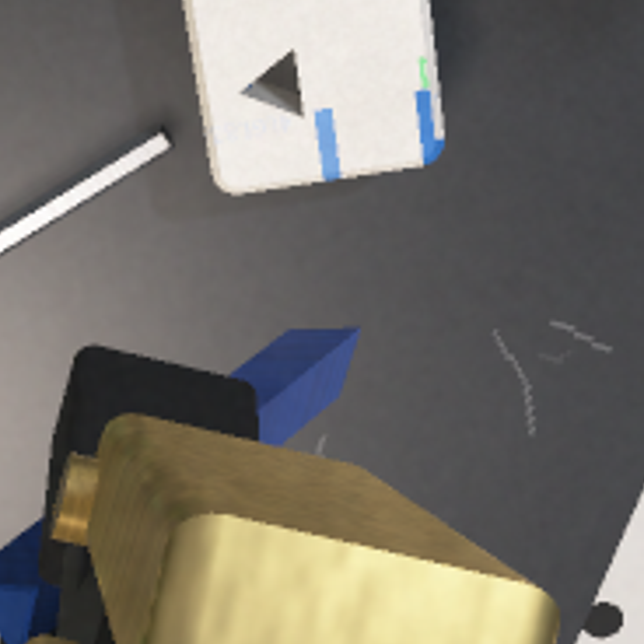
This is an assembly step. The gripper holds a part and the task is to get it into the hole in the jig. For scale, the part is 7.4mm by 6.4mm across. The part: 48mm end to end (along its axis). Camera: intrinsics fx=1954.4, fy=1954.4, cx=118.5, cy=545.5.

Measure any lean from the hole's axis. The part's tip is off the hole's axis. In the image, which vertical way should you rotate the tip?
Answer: Down
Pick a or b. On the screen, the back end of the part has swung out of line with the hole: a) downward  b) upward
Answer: a
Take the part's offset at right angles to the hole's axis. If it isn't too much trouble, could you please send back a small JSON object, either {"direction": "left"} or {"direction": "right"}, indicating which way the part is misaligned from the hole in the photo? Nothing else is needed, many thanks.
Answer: {"direction": "right"}
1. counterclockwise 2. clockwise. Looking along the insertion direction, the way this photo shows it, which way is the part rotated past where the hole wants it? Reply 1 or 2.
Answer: 2
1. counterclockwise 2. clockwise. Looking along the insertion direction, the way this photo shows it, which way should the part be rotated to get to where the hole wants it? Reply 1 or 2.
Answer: 1
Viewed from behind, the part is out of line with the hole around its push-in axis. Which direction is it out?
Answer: Clockwise
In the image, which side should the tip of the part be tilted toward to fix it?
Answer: Left
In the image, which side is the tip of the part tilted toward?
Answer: Right
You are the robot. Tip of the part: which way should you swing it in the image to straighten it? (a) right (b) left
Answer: b
